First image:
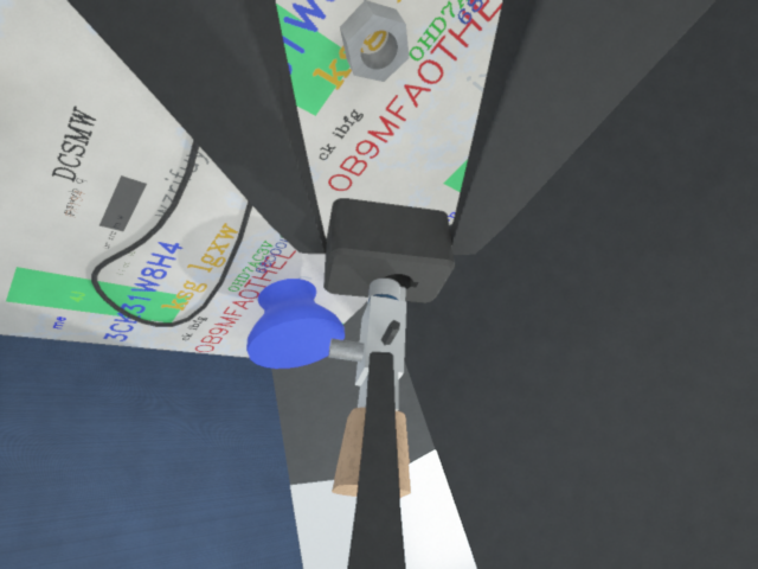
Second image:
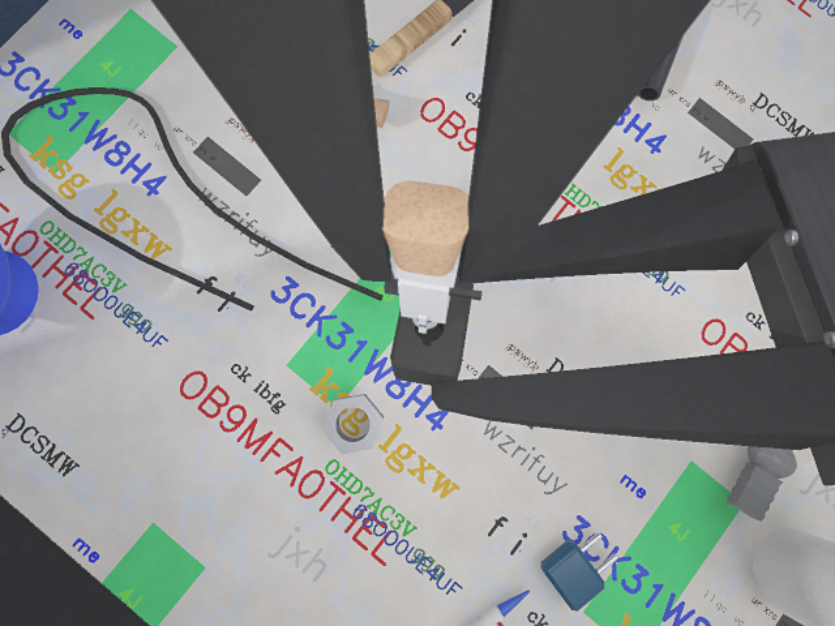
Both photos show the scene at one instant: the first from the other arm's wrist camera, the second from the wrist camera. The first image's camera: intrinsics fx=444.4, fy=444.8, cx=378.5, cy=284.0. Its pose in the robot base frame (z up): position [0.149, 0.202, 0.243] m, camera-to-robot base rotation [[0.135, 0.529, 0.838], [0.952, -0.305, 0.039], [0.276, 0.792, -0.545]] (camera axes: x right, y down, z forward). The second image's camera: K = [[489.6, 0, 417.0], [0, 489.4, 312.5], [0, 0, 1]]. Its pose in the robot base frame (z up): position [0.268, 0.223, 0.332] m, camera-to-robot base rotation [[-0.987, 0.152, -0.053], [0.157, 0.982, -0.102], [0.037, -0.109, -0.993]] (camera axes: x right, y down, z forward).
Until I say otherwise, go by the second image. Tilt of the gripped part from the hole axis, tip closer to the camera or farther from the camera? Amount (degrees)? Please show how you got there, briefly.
If it were straight, the gripped part would be seen about 21° from end-on
It's seen about 26° from end-on
Its tail end leans 26 - 21 = 5° farther from the camera, so its tip points closer to the camera
Final answer: closer, 5°

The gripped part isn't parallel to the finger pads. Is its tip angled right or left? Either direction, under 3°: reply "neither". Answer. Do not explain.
neither

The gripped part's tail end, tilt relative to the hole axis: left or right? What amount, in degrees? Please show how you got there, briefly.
Tip at (425, 317)
50 mm back along its center line: (426, 224)
If it were straight, that would be at (428, 239)
The difference has a component of 2.9 px left
At about 4.34 px/mm, that's 2.9 / 4.34 = 0.7 mm
Its tail end leans asin(0.7 / 50) = 1° that way, so its tip points right
Final answer: left, 1°

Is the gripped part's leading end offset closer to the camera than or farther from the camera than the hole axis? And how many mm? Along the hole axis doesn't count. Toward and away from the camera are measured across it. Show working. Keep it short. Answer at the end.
The second image: tip at (425, 317), hole at (429, 327)
The first image: tip at (385, 286), hole at (397, 282)
Let g be the gap along the axis, d the offset away from the second image's camera, and s the offset to the right in the second image
s ≈ -1.3 mm
In the second image it looks 3.3 mm out along the axis: 0.33 g + 0.94 d + 0.01 s = 3.3
In the first image it looks 0.8 mm out along the axis: 0.84 g - 0.07 d - 0.53 s = 0.8
Solving: g = 0.4 mm, d = 3.4 mm
Final answer: farther, 3.4 mm

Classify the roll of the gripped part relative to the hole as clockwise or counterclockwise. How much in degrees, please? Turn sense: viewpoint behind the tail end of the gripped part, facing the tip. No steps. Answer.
clockwise, 1°

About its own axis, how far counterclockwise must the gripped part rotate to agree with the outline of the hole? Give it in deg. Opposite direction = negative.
1

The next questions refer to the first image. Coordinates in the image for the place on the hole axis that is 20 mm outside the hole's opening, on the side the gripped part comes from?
(400, 346)

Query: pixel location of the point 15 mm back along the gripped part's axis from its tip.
(381, 333)

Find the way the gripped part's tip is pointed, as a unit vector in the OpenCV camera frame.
[0.07, -0.85, 0.53]

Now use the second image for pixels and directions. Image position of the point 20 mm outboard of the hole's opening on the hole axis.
(430, 304)

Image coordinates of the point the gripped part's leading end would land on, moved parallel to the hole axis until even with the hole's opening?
(425, 317)

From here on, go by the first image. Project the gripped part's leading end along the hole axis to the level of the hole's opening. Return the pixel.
(384, 284)
